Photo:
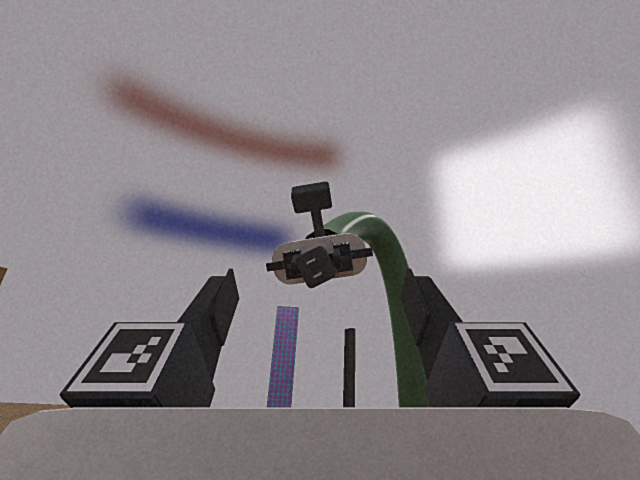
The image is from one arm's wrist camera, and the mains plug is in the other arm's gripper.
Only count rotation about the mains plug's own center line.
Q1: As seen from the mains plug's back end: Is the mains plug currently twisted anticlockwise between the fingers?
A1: No
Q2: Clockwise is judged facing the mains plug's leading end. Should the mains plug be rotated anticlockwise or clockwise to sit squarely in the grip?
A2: Clockwise
